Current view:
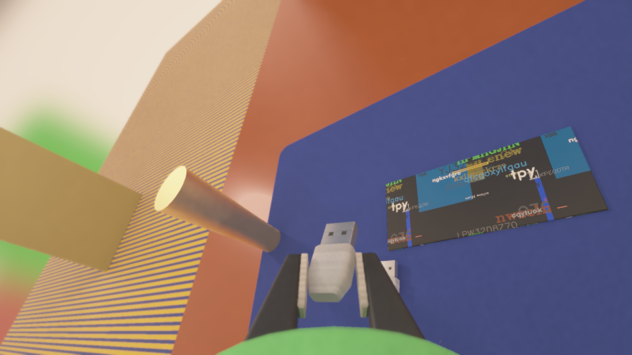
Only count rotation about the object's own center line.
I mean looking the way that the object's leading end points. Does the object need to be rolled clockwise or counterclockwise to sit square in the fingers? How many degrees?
clockwise, 20 degrees
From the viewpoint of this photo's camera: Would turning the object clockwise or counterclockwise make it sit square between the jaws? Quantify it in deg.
clockwise, 20 degrees
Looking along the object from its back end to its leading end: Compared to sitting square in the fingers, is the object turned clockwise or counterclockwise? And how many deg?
counterclockwise, 20 degrees
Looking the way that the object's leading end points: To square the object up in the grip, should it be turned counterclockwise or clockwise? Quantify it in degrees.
clockwise, 20 degrees
